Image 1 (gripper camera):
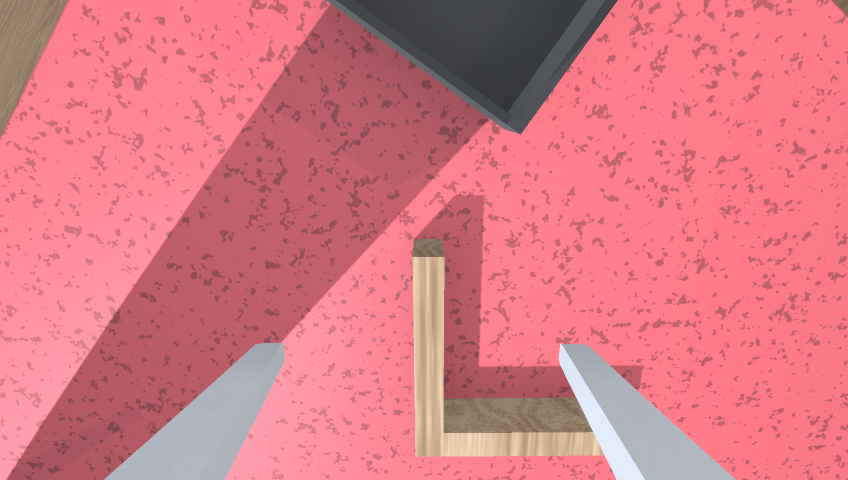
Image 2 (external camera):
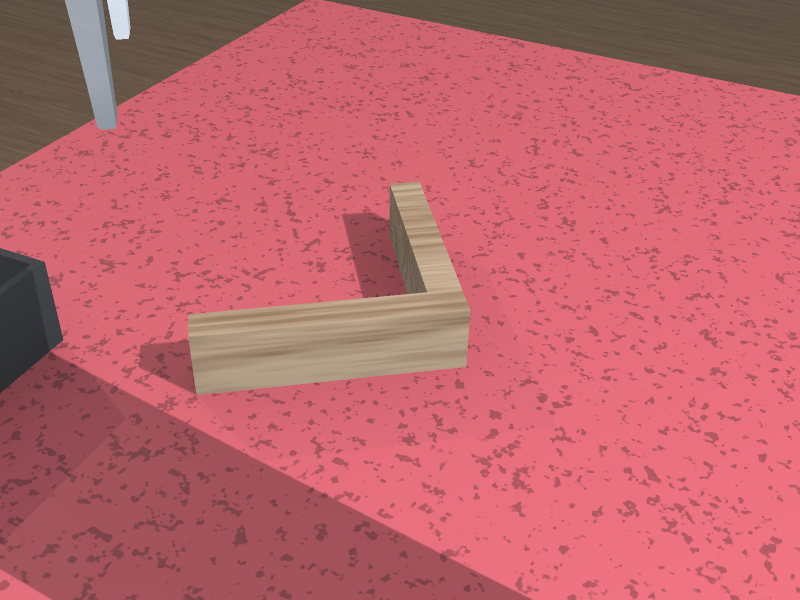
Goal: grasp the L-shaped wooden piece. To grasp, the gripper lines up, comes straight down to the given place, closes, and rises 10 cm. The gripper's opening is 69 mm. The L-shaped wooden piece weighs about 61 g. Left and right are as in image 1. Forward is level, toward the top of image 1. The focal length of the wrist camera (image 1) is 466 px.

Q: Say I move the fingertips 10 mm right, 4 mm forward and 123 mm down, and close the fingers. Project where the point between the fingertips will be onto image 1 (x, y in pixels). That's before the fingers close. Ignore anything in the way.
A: (441, 219)

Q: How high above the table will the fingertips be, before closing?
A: 18 mm

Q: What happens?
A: The fingers miss it, and close on air.

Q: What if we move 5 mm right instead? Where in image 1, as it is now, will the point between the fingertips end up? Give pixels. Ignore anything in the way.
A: (440, 351)

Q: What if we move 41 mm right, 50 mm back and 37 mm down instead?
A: (536, 422)
